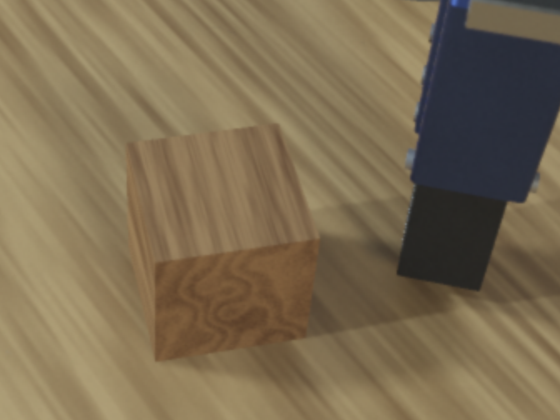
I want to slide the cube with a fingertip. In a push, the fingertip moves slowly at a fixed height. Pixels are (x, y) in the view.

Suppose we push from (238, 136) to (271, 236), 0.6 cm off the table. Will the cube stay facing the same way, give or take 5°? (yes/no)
no

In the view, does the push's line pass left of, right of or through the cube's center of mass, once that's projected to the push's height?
Right of it

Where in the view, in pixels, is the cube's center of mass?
(217, 242)

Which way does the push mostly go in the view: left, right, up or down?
down
